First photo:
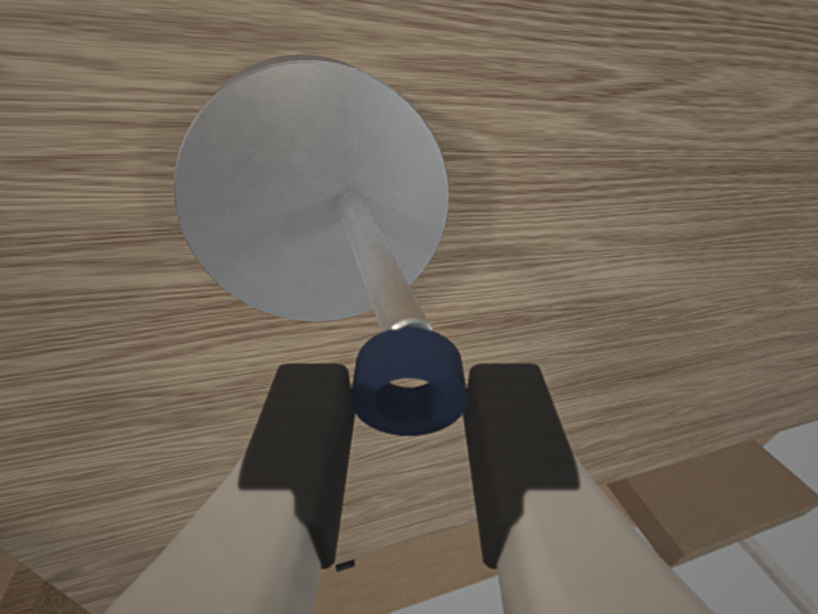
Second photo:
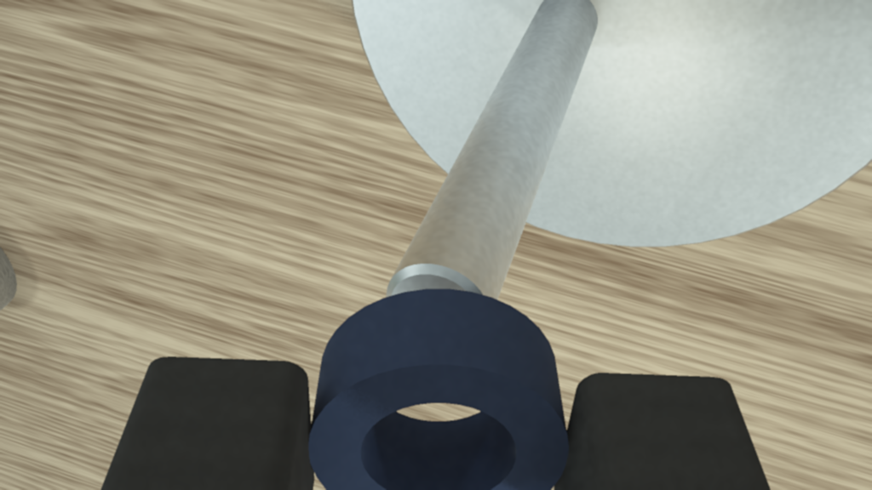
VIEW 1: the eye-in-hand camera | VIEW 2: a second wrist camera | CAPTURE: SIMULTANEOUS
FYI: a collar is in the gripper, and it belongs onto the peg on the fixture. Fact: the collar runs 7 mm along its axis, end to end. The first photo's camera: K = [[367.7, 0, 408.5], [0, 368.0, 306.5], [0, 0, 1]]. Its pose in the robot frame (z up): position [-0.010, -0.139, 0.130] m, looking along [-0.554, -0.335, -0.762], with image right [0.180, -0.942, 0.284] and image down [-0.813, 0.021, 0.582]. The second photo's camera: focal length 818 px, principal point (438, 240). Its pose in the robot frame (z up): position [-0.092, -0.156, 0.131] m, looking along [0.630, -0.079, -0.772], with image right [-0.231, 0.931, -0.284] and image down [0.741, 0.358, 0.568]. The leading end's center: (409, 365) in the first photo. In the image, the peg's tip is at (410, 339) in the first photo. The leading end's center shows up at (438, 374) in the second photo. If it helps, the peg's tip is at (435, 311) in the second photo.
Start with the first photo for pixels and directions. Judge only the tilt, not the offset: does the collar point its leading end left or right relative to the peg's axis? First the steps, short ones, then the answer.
Leading end at (409, 365)
10 mm back along its center line: (409, 420)
If it were straight, that would be at (430, 417)
The difference has a component of 20.2 px left
At about 7.43 px/mm, that's 20.2 / 7.43 = 2.7 mm
Its rear end leans asin(2.7 / 10) = 16° that way, so its leading end points right
Answer: Right

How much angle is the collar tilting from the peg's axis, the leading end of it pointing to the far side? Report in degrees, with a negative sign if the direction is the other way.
+5

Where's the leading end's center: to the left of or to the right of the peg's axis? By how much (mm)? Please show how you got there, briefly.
Leading end at (409, 365), peg at (410, 339)
Gap along the axis ≈ 6.0 mm
Pushed straight on, it lands at (398, 340)
Its miss has a component of 11.3 px left
Scale that way ≈ 5.91 px/mm
Offset = 11.3 / 5.91 = 1.9 mm
Answer: 1.9 mm left

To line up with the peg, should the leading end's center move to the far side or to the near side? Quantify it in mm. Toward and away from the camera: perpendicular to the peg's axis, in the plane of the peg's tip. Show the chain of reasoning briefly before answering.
The first photo: leading end at (409, 365), peg at (410, 339)
The second photo: leading end at (438, 374), peg at (435, 311)
Let g be the gap along the axis, d the offset away from the first photo's camera, and s the offset to the right in the first photo
s ≈ -1.9 mm
In the first photo it looks 3.6 mm out along the axis: 0.71 g + 0.71 d + 0.02 s = 3.6
In the second photo it looks 3.9 mm out along the axis: 0.69 g - 0.61 d + 0.37 s = 3.9
Solving: g = 5.9 mm, d = -0.8 mm
Answer: 0.8 mm to the far side

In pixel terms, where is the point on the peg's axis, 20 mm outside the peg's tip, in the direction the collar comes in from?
(455, 440)

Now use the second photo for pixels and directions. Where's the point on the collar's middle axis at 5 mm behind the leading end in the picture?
(438, 430)

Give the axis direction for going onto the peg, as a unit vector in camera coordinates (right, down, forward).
[0.28, -0.57, 0.77]

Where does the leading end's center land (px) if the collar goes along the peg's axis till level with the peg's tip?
(460, 320)

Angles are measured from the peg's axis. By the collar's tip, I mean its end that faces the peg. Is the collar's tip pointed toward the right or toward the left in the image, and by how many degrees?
Toward the left, 16°

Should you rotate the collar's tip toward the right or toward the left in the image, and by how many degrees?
Toward the right, 16°
